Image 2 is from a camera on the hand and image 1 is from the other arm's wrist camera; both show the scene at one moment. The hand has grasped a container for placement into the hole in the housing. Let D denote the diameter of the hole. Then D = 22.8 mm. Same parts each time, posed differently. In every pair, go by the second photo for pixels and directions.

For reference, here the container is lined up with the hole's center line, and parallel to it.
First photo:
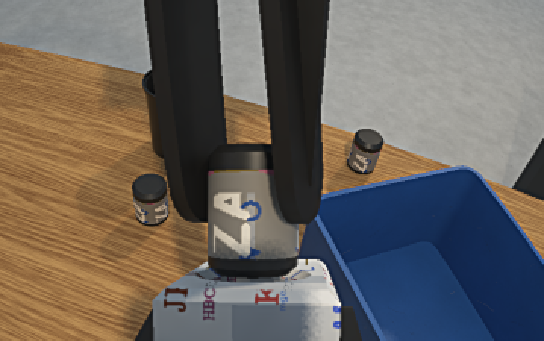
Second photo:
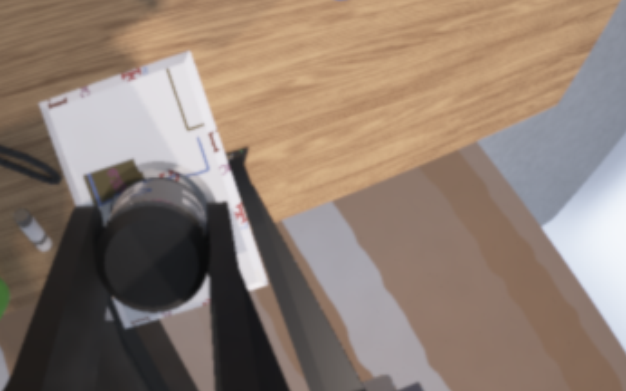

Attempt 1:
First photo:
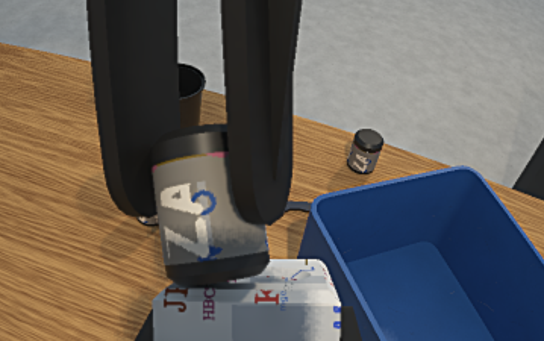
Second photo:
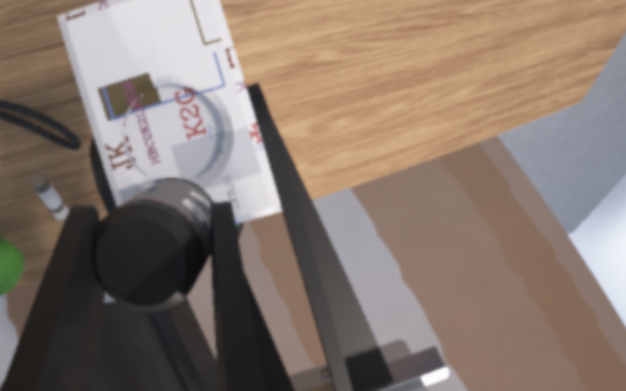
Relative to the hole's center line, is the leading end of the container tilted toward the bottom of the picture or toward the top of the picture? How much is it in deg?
down, 0.3°
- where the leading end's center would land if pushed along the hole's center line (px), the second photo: x=175, y=219

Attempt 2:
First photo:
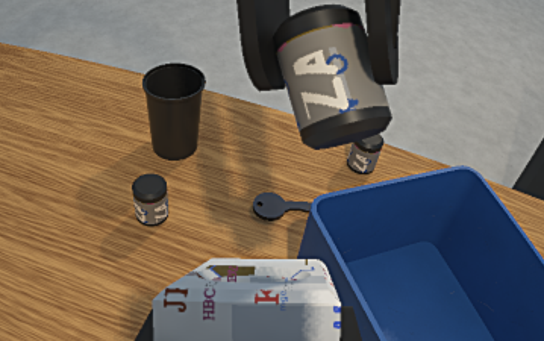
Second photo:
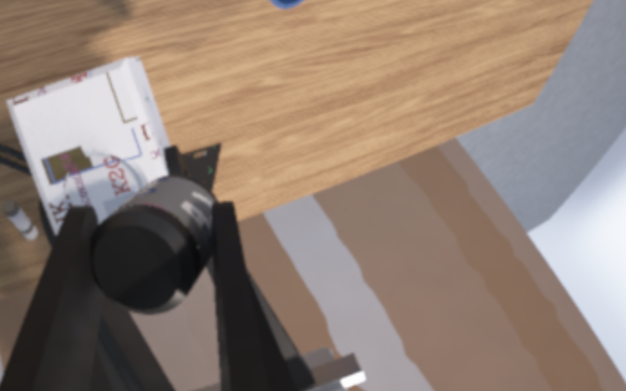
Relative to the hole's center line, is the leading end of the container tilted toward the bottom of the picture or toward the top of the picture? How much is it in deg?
up, 3.9°
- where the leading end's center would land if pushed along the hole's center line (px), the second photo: x=182, y=187

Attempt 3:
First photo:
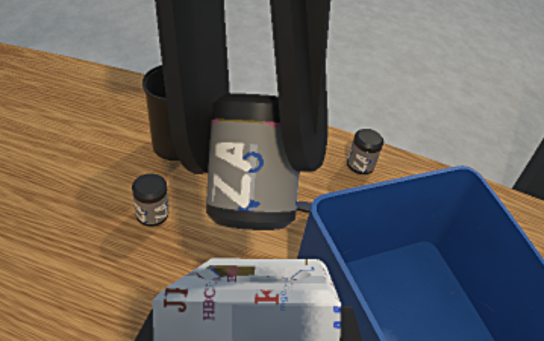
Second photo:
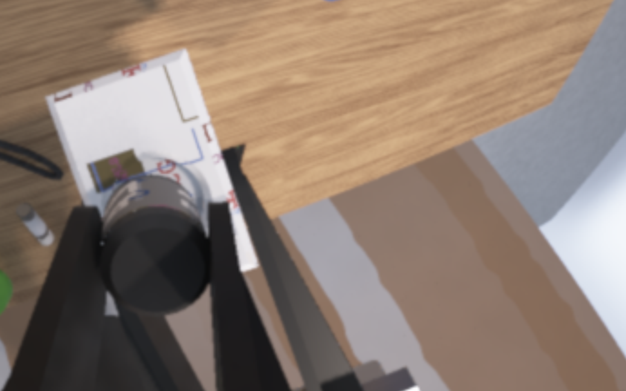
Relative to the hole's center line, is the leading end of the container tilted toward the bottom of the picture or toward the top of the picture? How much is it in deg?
up, 4.6°
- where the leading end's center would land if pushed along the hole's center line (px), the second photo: x=153, y=203

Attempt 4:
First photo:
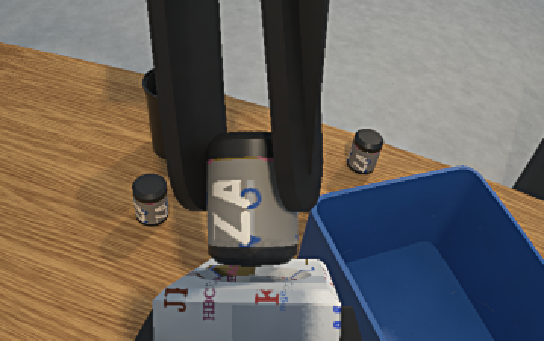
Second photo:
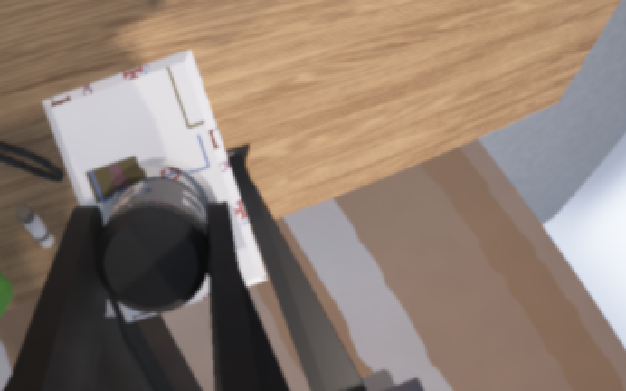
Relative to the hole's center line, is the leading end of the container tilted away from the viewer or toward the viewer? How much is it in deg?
toward, 0.4°
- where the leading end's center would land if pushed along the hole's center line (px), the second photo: x=160, y=216

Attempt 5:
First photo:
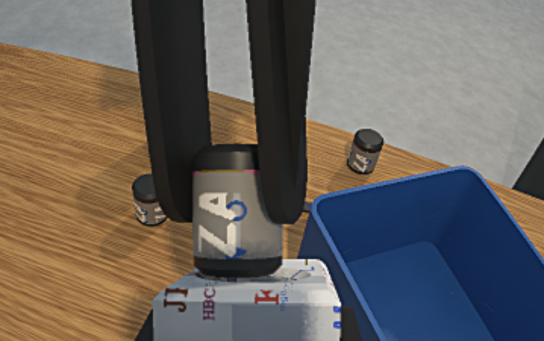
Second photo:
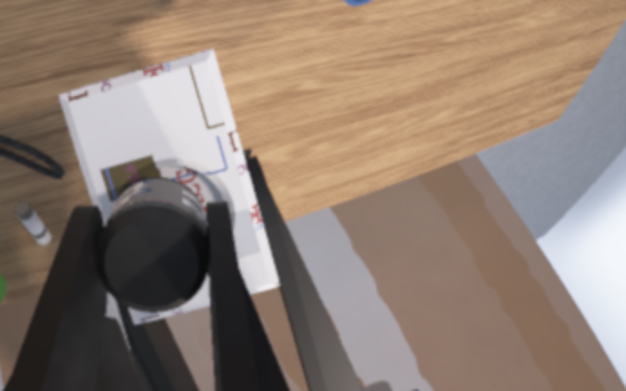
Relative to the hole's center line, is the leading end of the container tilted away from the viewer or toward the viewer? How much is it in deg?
0.0°
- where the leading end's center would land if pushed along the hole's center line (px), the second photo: x=159, y=220
